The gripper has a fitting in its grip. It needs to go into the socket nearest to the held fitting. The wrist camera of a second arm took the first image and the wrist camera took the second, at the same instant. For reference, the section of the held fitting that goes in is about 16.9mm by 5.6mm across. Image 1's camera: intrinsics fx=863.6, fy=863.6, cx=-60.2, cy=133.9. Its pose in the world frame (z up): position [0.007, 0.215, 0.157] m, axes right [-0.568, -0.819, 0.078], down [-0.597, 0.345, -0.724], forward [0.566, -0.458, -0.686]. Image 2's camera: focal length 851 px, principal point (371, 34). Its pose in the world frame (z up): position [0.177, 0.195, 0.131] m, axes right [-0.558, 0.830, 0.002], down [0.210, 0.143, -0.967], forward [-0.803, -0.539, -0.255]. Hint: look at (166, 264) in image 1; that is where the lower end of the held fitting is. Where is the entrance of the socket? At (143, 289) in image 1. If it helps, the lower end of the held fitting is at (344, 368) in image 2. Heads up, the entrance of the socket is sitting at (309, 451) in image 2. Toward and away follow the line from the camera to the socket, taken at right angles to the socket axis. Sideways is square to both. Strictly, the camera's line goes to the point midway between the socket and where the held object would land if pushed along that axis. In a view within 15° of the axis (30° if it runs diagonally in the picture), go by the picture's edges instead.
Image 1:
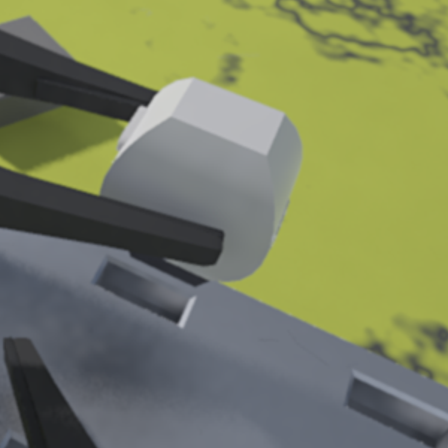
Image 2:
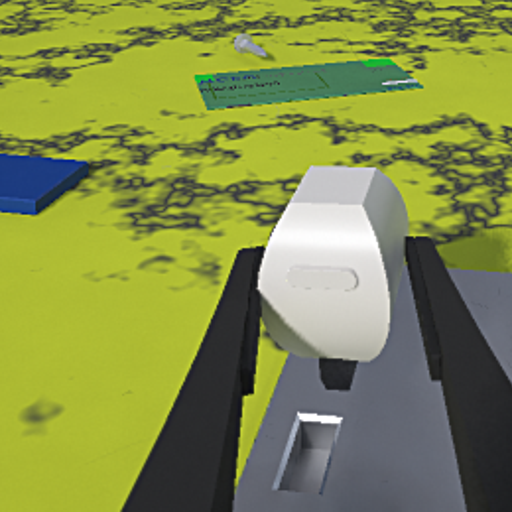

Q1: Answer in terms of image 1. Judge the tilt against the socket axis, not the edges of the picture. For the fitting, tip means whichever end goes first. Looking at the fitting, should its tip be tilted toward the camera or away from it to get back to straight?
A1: away
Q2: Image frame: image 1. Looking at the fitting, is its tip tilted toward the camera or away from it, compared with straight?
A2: toward
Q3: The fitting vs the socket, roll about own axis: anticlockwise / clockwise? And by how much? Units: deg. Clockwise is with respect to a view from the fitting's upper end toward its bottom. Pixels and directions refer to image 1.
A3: 0°
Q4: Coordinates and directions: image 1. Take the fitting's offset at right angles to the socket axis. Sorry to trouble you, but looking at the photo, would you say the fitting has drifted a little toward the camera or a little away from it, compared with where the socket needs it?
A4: toward
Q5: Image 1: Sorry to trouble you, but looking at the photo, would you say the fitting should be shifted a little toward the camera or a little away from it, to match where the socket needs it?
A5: away
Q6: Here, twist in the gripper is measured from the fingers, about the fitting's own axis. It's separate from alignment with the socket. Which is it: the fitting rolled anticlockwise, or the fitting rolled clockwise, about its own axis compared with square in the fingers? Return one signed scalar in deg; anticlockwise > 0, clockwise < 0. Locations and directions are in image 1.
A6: -13
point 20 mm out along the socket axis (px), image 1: (167, 229)
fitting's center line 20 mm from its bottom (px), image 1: (195, 192)
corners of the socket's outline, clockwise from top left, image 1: (108, 258), (191, 297), (179, 323), (95, 282)
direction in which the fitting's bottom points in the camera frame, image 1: [-0.10, 0.75, 0.66]
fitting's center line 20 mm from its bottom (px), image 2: (339, 275)
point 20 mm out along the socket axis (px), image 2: (307, 362)
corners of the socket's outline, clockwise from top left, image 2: (300, 416), (337, 420), (318, 490), (277, 486)
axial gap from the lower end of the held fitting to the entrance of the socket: 18 mm
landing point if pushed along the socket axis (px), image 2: (345, 445)
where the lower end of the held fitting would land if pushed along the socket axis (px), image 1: (144, 317)
